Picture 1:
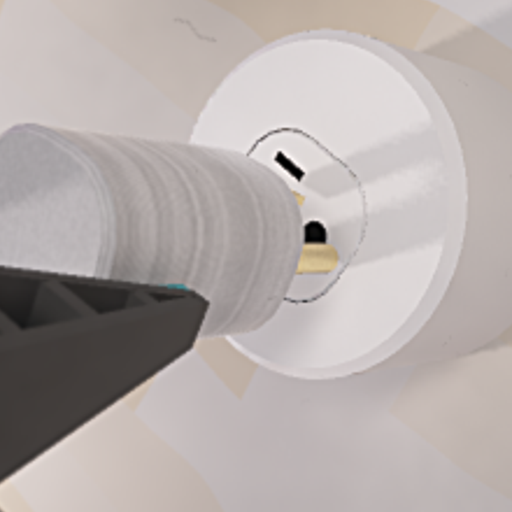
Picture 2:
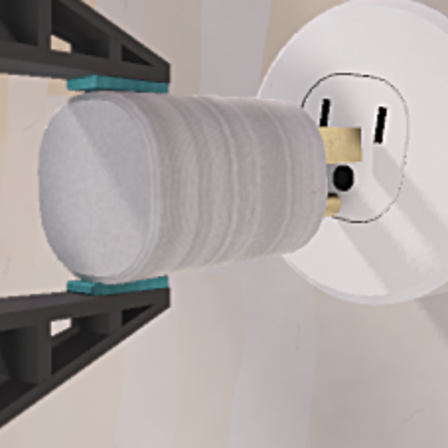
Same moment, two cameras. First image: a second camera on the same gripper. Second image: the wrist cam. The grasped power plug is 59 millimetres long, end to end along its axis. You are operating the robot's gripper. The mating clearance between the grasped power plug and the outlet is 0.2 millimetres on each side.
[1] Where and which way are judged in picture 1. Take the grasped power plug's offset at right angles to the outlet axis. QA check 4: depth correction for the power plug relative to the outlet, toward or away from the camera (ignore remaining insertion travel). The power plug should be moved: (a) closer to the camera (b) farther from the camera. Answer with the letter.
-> b
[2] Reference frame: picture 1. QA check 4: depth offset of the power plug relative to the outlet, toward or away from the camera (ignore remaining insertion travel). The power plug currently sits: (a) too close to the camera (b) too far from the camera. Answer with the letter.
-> a
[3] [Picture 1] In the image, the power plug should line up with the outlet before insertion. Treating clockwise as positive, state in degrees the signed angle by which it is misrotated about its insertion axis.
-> -11°
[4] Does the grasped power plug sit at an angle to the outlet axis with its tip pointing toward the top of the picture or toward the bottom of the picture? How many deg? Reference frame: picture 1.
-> 0 degrees
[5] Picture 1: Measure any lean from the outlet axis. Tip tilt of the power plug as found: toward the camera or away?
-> As found, the tip is tilted 2° away from the camera.
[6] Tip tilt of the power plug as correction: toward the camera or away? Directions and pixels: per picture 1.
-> As correction, the tip should be tilted 2° toward the camera.
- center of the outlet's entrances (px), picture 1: (290, 215)
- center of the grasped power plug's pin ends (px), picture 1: (299, 241)
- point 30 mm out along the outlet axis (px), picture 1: (167, 209)
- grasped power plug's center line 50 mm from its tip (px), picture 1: (77, 239)
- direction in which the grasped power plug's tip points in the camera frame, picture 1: [0.63, 0.00, 0.77]
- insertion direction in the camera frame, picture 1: [0.66, 0.00, 0.75]
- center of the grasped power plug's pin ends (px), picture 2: (331, 173)
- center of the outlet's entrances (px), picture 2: (347, 147)
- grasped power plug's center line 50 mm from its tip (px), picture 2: (136, 185)
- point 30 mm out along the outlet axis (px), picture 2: (243, 143)
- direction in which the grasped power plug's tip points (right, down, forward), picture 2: [0.66, -0.05, 0.75]
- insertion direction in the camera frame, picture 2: [0.67, -0.01, 0.75]
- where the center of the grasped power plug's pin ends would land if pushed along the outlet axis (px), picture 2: (336, 173)
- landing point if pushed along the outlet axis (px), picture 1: (305, 241)
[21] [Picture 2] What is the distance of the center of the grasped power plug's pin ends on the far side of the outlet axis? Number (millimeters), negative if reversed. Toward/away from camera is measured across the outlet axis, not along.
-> 2.4
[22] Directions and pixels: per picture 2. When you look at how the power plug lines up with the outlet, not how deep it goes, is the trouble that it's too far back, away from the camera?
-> Yes
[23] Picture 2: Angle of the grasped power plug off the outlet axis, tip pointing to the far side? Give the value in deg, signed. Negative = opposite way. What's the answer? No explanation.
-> 1
